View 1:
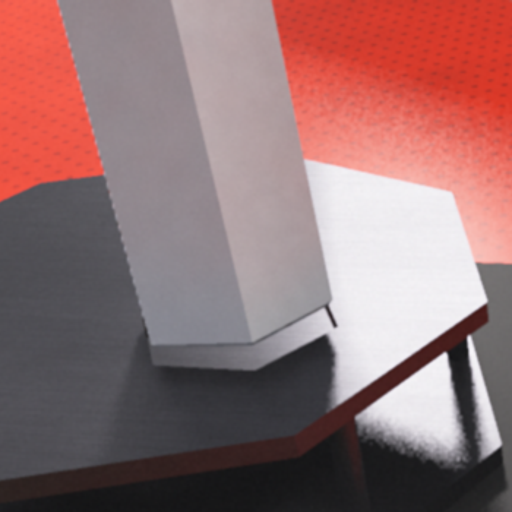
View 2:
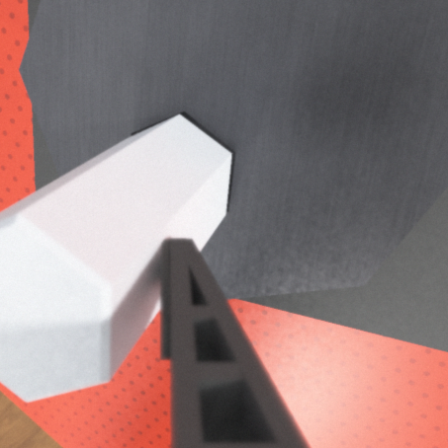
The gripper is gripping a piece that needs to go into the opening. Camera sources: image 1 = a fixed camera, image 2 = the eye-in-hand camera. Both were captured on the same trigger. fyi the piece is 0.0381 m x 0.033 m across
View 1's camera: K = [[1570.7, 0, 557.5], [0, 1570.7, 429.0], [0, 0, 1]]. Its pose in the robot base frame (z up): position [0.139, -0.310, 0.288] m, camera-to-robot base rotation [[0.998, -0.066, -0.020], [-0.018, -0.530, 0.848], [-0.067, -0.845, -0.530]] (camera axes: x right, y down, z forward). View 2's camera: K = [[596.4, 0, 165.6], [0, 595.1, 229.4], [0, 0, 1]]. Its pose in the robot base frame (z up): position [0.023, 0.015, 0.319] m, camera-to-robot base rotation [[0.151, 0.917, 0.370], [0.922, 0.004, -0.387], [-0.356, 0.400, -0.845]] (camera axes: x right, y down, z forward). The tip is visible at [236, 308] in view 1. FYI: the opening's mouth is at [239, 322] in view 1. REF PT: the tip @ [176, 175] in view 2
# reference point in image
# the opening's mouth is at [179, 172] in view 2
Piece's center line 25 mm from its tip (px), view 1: [205, 180]
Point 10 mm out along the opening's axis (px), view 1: [229, 273]
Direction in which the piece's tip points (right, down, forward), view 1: [0.12, 0.87, 0.49]
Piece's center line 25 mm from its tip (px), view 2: [148, 200]
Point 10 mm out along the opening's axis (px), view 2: [168, 183]
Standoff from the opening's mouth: 0.003 m
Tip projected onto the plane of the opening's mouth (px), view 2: [179, 172]
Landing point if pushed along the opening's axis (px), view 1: [239, 322]
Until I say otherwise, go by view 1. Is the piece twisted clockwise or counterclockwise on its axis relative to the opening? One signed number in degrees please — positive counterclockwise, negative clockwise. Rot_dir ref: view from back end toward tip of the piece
+2
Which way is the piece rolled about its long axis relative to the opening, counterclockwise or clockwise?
Counterclockwise
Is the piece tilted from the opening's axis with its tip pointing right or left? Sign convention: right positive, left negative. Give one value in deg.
+2
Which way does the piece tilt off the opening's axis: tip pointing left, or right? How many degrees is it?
2 degrees right
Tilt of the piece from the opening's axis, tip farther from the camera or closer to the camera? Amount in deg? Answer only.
3 degrees closer
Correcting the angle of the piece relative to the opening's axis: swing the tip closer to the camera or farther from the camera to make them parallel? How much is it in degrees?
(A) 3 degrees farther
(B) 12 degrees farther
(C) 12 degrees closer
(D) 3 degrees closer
A
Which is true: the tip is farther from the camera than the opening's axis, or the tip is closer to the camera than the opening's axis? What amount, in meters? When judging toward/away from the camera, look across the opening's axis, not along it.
0.000 m
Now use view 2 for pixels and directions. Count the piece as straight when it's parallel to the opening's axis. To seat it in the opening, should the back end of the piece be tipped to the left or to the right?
left
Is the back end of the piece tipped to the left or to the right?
right
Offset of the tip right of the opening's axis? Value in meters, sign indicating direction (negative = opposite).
0.000
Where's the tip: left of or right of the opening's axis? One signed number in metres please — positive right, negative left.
0.000
